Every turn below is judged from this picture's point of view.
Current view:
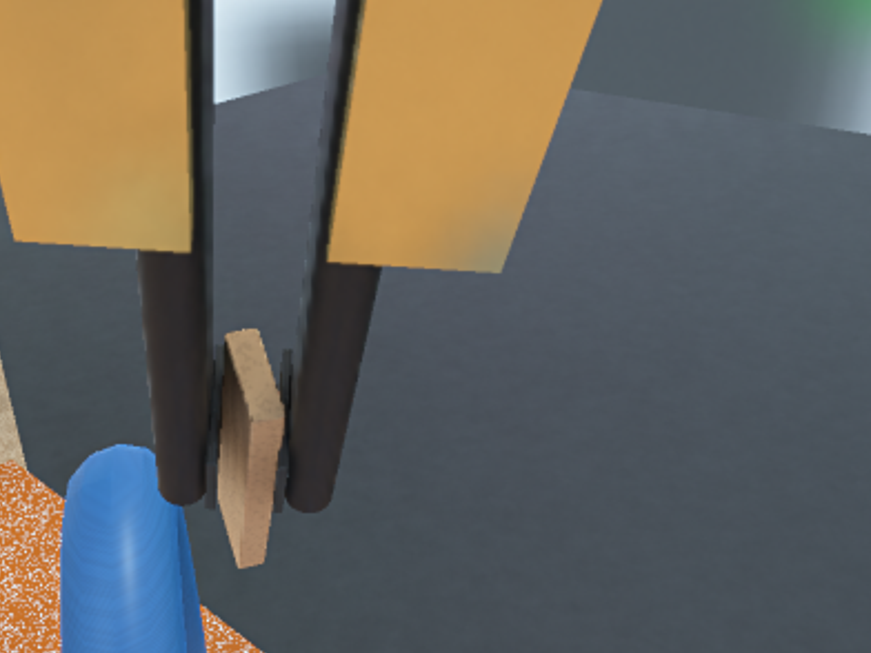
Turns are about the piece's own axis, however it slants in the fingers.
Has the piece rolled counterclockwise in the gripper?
yes
